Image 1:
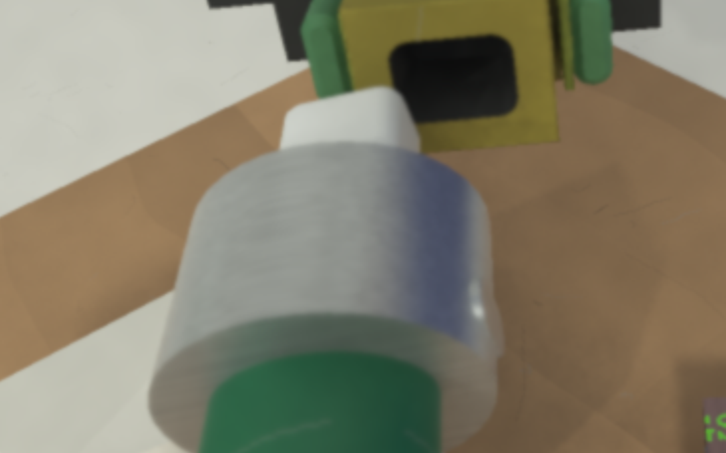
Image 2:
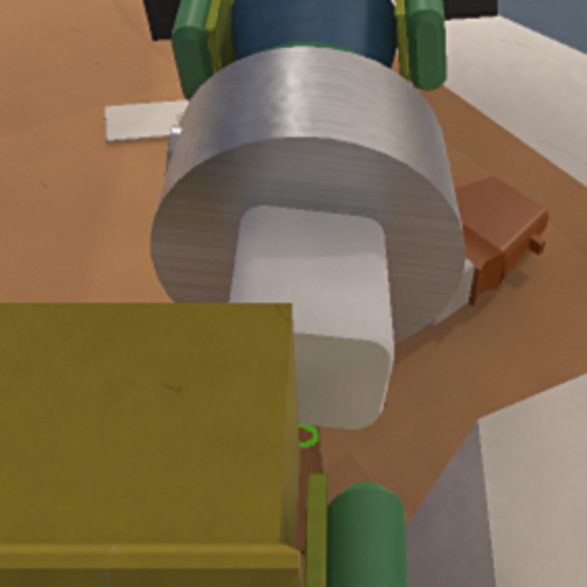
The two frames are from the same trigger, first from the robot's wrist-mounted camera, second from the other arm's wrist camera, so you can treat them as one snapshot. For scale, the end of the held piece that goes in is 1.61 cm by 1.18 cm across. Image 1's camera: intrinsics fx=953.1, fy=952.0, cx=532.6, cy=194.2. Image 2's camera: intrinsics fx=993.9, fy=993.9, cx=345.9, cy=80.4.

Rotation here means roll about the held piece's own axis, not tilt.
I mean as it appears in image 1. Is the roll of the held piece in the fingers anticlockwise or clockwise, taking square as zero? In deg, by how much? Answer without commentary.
13 deg anticlockwise
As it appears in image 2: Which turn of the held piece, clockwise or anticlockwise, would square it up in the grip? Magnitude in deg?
13 deg anticlockwise
